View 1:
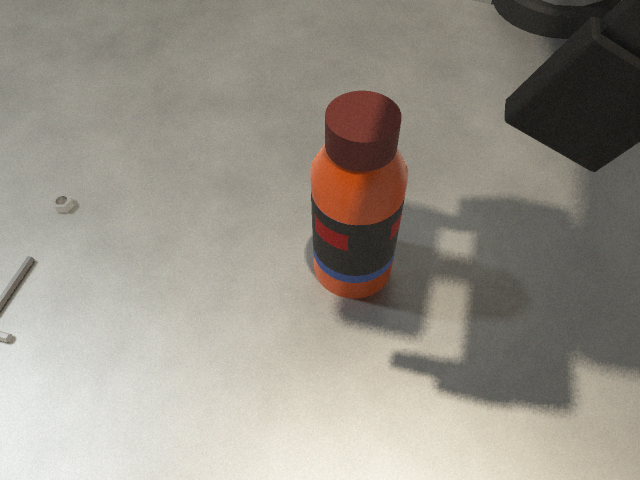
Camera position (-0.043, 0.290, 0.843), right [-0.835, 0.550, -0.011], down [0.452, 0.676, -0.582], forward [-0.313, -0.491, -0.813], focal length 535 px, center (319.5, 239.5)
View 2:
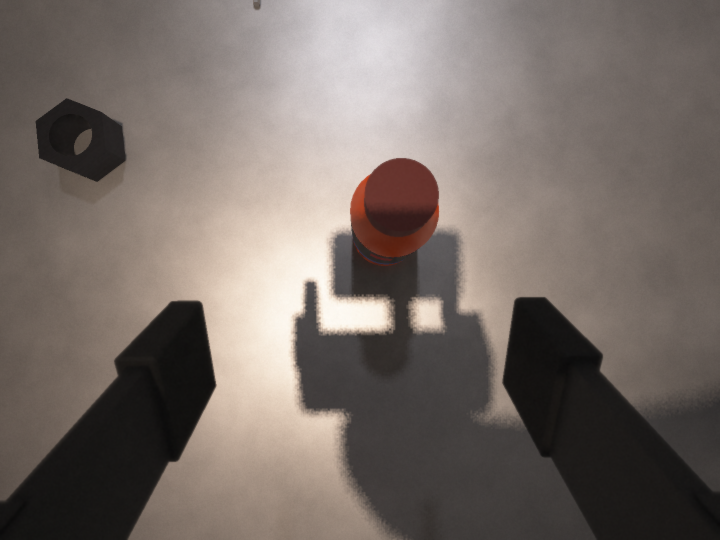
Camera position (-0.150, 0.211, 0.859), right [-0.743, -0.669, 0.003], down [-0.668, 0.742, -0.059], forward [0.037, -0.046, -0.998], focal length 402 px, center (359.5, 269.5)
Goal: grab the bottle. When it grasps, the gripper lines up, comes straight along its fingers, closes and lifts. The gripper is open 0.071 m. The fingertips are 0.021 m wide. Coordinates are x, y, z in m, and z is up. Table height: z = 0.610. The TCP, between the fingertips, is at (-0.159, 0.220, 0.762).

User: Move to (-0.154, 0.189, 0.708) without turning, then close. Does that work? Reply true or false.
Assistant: false

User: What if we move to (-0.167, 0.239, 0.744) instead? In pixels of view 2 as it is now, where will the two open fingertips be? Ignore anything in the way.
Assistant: (209, 411) and (462, 408)
